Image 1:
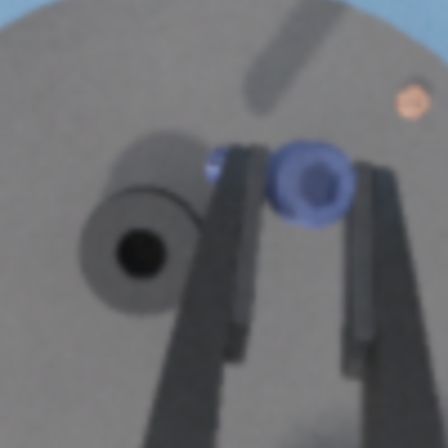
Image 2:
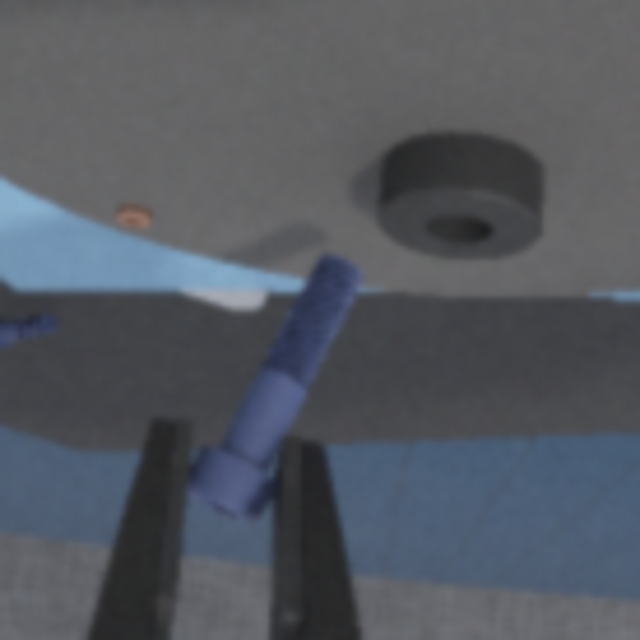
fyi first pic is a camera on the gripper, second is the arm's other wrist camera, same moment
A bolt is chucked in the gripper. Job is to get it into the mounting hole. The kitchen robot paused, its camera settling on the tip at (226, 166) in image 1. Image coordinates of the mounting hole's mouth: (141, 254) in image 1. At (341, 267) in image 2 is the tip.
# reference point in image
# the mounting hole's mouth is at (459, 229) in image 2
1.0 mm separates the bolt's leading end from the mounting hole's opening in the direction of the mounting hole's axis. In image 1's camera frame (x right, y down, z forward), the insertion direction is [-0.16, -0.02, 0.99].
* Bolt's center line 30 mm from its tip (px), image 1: (316, 184)
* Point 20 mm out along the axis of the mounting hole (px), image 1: (126, 277)
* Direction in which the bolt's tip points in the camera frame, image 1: [-0.48, -0.04, 0.88]
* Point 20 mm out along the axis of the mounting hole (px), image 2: (444, 414)
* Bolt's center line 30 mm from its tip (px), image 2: (221, 501)
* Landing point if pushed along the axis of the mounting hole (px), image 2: (342, 258)
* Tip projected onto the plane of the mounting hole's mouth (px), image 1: (226, 166)
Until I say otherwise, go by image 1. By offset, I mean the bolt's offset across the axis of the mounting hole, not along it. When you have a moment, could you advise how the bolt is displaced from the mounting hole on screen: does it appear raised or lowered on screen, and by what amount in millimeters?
Raised, 12 mm
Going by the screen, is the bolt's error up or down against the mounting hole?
The error is up on the screen.
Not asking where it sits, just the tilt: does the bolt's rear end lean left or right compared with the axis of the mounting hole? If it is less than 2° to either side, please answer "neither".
Right
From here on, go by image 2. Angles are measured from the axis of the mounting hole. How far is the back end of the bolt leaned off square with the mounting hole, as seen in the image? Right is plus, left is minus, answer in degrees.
-19°
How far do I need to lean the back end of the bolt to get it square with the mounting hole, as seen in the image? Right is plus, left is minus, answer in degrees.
19°
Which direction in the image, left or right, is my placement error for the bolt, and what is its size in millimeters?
Left, 12 mm
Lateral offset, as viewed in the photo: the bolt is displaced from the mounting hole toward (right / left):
Left
